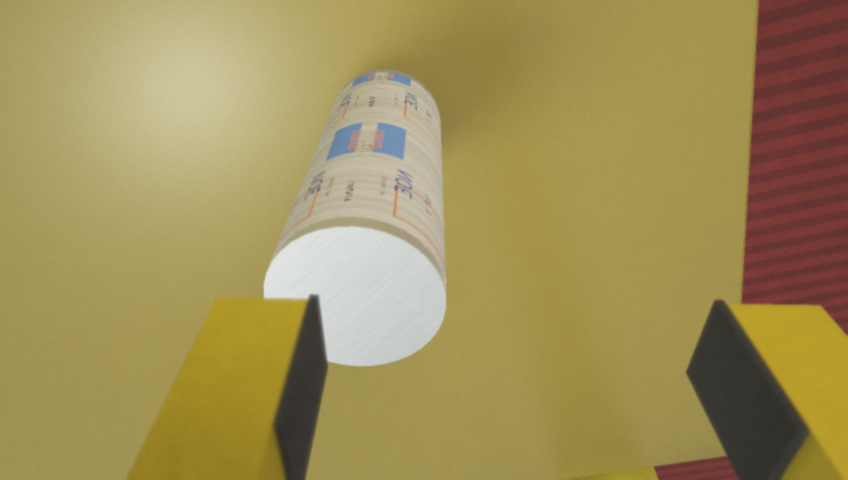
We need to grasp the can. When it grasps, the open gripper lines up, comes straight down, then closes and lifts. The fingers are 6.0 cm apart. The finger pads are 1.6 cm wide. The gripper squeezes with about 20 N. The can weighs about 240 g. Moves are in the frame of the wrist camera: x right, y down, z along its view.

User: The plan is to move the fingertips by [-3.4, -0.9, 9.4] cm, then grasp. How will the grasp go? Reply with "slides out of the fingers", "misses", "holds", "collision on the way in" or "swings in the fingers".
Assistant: holds
